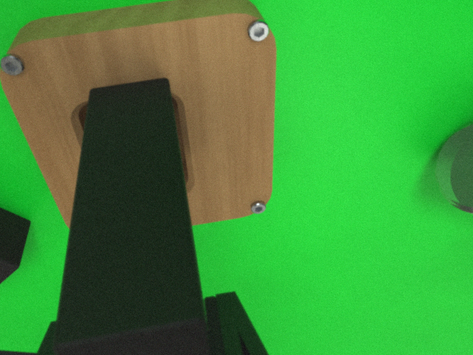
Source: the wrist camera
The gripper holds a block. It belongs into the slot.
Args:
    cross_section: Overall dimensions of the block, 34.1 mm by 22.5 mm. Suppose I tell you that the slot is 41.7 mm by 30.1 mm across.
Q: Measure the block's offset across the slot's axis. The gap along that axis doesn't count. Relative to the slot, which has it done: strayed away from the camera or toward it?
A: toward
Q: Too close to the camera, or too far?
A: Too close.
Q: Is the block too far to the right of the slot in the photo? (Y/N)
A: Y
